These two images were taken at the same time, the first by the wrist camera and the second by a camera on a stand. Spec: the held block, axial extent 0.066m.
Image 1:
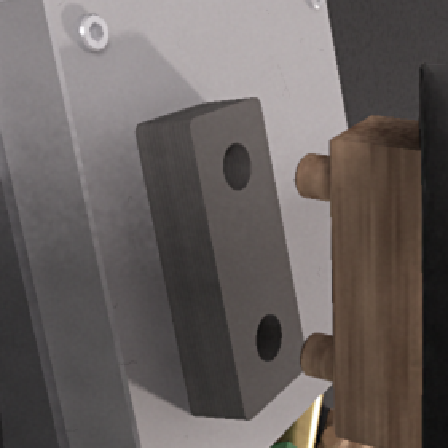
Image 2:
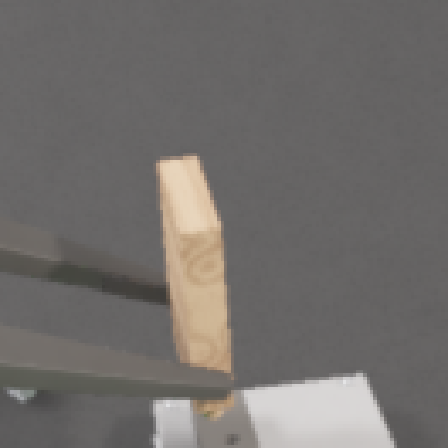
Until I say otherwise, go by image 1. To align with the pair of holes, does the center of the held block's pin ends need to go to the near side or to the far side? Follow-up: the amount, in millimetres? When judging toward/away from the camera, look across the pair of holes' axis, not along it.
Far side, 4.3 mm
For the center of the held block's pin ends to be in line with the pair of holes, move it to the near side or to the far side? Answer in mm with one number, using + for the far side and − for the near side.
4.3
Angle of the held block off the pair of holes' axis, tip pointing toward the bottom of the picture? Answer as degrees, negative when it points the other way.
-10
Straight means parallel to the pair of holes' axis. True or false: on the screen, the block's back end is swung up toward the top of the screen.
False
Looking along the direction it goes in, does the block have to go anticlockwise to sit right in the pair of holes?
No
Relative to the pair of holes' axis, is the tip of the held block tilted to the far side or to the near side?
Near side
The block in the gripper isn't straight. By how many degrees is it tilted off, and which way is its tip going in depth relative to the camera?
4°, tip toward the camera
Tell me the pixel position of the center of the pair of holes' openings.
[253, 253]
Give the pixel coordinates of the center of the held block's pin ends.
[305, 265]
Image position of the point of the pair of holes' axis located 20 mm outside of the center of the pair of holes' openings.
[386, 250]
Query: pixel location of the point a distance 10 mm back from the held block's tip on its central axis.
[378, 280]
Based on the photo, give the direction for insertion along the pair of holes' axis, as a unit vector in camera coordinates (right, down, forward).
[-0.90, 0.09, 0.42]
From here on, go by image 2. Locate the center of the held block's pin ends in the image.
[205, 390]
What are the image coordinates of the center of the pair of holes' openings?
[224, 421]
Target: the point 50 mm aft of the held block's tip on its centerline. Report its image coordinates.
[192, 244]
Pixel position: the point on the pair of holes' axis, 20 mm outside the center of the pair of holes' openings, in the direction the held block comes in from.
[217, 359]
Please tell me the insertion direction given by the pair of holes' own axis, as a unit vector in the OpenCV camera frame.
[0.07, 0.86, 0.51]
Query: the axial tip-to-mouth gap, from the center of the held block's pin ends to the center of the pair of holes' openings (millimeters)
10.8 mm
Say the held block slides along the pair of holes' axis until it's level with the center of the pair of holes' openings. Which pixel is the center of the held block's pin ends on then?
[208, 424]
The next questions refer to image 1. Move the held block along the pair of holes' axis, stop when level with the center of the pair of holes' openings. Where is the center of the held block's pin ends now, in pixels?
[234, 266]
